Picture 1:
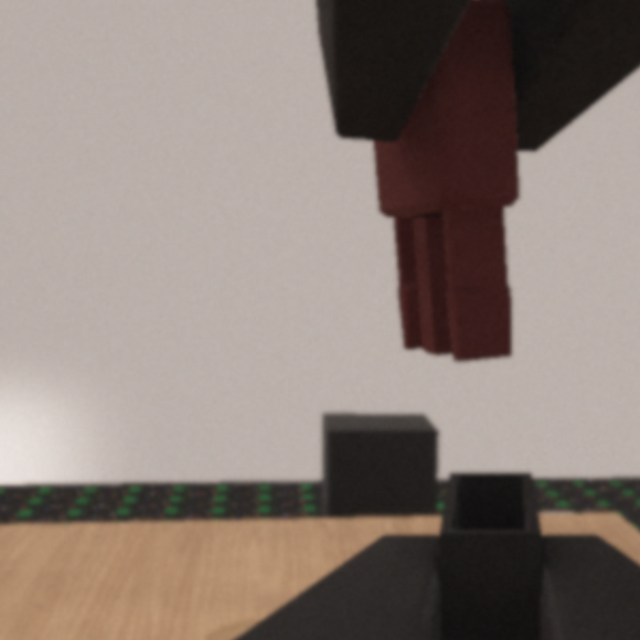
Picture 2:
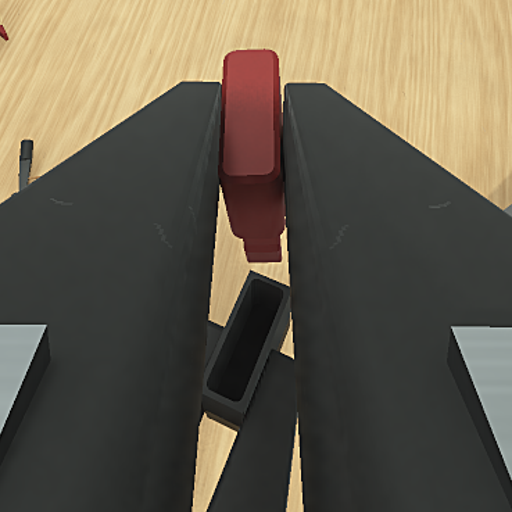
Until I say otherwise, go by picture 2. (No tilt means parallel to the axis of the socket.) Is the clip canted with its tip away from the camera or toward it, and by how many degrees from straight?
Tip toward the camera, 2°
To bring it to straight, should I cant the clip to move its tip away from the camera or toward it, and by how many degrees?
Tip away from the camera, 2°
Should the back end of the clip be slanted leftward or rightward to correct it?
It should be slanted rightward.
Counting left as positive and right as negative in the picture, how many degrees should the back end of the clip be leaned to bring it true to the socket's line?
-3°
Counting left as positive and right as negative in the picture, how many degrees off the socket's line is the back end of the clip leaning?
3°
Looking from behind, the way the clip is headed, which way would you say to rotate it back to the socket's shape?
Clockwise.
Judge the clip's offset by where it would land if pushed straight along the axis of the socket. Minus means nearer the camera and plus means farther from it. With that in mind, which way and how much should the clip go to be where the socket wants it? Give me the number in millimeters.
-21.5 mm
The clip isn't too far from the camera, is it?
Yes, it is.
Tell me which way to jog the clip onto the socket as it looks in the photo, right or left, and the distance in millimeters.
Left, 5.5 millimeters
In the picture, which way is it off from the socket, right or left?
right
